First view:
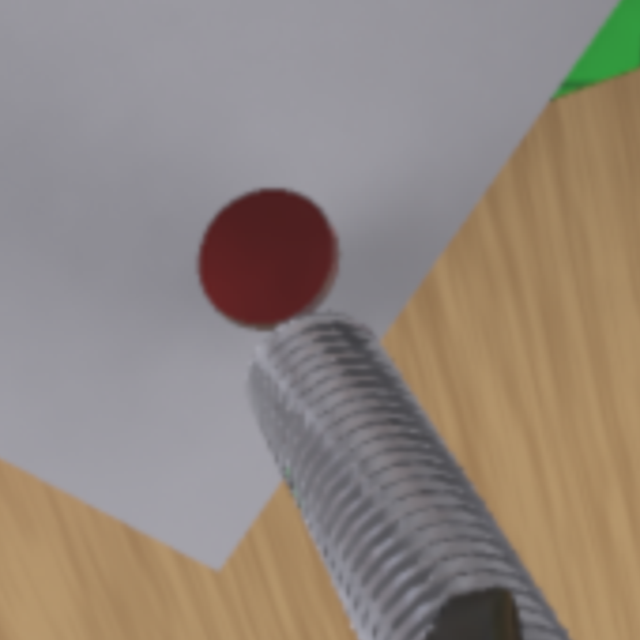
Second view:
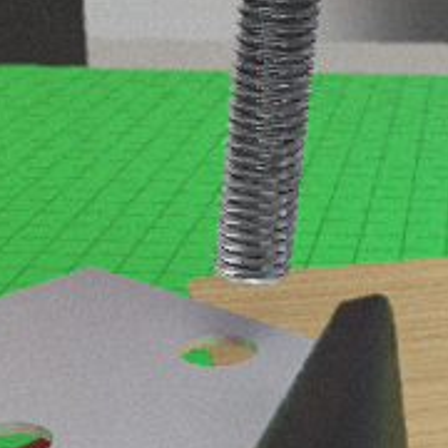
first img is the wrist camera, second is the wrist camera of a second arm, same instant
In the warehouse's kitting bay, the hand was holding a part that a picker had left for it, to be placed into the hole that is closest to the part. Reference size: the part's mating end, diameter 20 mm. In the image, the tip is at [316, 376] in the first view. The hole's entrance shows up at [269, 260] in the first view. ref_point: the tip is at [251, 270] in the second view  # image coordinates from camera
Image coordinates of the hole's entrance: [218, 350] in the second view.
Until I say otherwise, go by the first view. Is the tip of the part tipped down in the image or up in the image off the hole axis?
up
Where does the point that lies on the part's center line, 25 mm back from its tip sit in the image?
[368, 471]
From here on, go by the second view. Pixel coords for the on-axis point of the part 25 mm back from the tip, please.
[261, 176]
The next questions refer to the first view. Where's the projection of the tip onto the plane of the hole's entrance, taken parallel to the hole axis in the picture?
[271, 324]
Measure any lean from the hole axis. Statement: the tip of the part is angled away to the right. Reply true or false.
true
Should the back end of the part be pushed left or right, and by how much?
Right, 2°
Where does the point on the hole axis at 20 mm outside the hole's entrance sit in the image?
[310, 304]
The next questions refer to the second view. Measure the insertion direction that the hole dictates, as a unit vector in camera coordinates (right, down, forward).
[0.00, 0.93, 0.36]
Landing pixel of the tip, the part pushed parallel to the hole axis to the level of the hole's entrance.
[254, 350]
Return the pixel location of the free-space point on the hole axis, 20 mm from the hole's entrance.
[215, 277]
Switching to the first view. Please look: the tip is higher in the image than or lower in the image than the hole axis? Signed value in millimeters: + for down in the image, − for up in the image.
9.4
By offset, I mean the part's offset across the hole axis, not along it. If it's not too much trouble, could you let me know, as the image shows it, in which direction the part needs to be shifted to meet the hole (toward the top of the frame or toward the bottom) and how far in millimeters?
Toward the top of the frame, 9.4 mm
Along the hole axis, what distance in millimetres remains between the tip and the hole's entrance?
21.9 mm
